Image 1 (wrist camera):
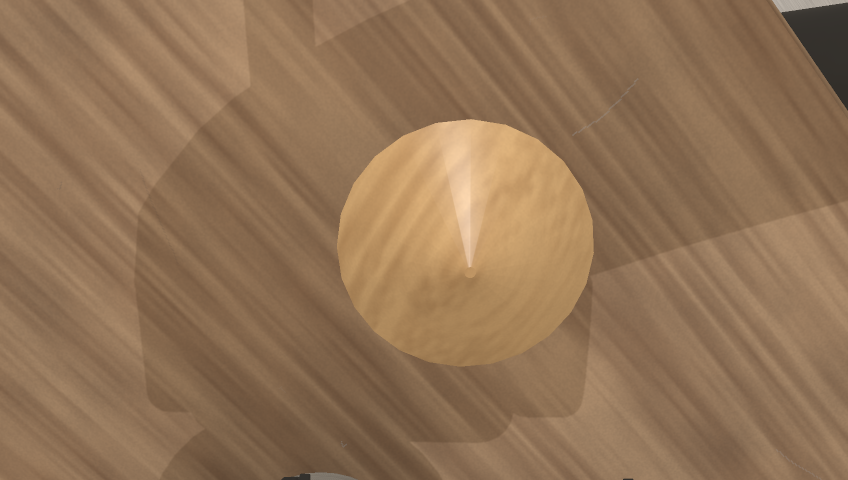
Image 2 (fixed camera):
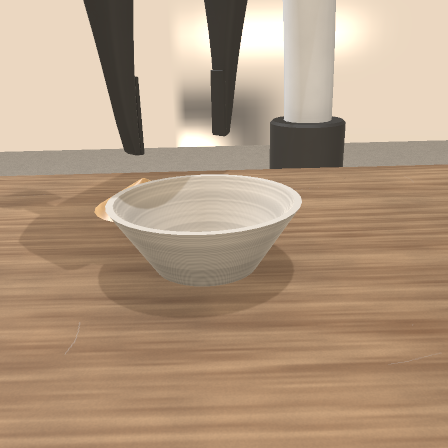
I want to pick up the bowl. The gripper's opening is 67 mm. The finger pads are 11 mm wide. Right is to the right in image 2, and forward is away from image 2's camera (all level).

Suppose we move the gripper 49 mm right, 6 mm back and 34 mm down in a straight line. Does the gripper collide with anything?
Yes.
